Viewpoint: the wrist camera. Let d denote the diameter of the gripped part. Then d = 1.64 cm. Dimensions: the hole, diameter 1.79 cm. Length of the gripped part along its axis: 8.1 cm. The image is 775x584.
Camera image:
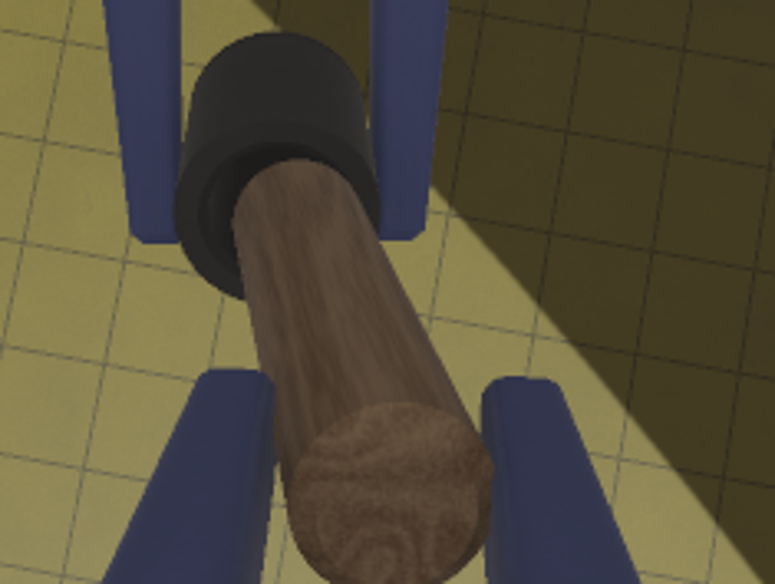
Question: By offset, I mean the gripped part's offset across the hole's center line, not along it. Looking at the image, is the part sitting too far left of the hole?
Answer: No
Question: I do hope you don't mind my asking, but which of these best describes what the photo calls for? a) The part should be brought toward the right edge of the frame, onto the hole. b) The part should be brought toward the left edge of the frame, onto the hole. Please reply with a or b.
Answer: b
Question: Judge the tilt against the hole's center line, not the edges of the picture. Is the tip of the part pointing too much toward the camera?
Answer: No
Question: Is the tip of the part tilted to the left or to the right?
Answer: The tip is tilted to the left.
